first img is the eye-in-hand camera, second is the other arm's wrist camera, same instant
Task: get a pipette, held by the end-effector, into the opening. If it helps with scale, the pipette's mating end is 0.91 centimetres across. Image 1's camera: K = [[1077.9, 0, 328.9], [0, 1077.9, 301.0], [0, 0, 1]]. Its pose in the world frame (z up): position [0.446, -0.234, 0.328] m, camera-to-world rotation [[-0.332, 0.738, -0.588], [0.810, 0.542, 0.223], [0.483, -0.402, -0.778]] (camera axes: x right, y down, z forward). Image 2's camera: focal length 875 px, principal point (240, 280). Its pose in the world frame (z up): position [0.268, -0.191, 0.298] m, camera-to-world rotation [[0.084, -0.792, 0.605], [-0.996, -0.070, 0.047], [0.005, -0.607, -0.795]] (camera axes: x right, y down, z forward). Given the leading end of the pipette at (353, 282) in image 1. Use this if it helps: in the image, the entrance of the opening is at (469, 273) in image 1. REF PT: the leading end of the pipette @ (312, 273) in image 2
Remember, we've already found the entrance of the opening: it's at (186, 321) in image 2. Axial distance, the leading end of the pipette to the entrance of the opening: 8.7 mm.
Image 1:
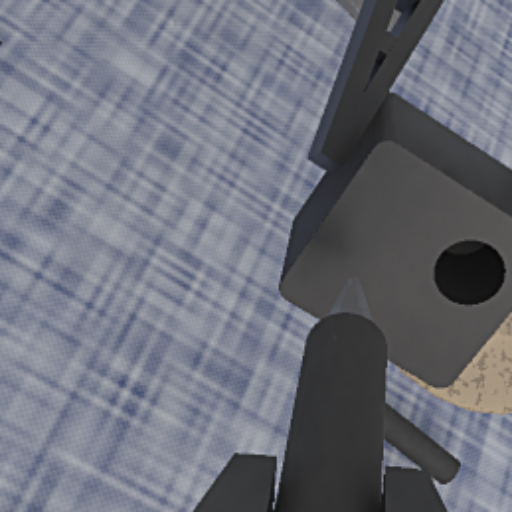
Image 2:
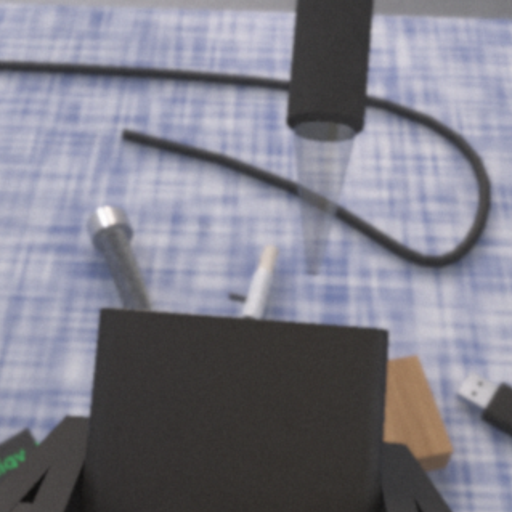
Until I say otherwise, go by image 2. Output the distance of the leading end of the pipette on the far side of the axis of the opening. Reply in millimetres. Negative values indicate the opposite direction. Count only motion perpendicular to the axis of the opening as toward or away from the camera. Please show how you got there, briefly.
Image 2: tip at (312, 273), opening at (186, 321)
Image 1: tip at (353, 282), opening at (469, 273)
Let g be the gap along the axis, d the offset away from image 2's camera, and s the offset to the right in image 2
s ≈ 16.5 mm
In image 2 it looks 8.1 mm out along the axis: 1.0 g - 0.08 d + 0.01 s = 8.1
In image 1 it looks -17.8 mm across the axis (right is positive): -0.71 d - 0.7 s = -17.8
Solving: g = 8.6 mm, d = 8.8 mm
So: 8.8
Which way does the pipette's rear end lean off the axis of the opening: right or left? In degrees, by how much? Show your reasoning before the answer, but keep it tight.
Tip at (312, 273)
30 mm back along its center line: (329, 70)
If it were straight, that would be at (326, 70)
The difference has a component of 3.5 px right
At about 6.88 px/mm, that's 3.5 / 6.88 = 0.5 mm
Its rear end leans asin(0.5 / 30) = 1° that way, so its tip points left
So: 1° right
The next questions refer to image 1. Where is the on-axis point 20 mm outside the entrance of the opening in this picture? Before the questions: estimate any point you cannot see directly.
(478, 330)
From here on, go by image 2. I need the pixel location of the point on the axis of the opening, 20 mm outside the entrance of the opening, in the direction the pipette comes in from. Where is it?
(198, 171)
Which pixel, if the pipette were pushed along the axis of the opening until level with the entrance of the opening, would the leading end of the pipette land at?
(308, 335)
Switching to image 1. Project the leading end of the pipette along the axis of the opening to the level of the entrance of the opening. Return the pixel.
(355, 259)
